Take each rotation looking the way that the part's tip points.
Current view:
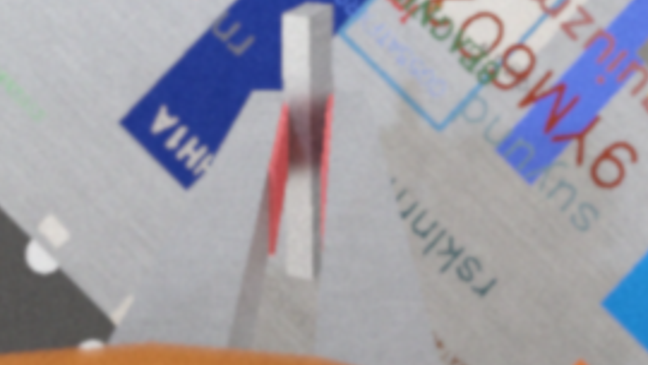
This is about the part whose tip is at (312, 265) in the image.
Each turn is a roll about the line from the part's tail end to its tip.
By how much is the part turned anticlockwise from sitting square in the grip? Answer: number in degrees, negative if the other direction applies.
-25
